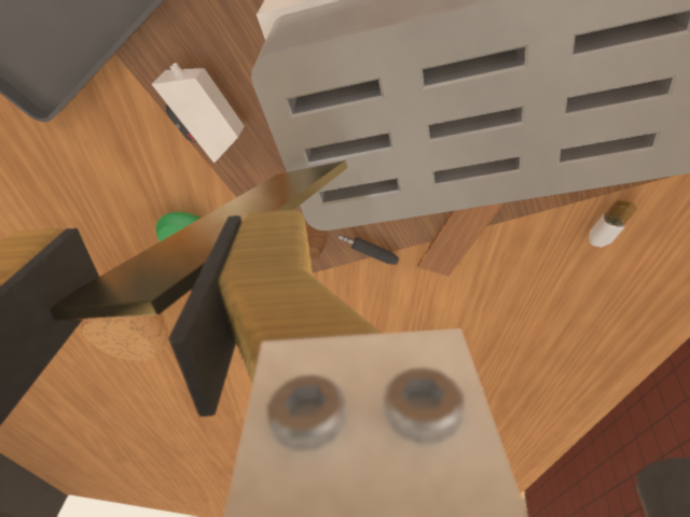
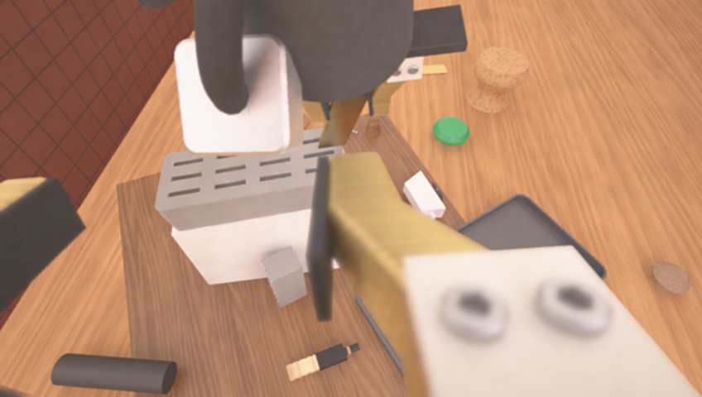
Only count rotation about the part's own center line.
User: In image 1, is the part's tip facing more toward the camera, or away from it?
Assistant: away

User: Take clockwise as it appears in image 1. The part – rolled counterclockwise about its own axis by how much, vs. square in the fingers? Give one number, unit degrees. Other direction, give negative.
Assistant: +11
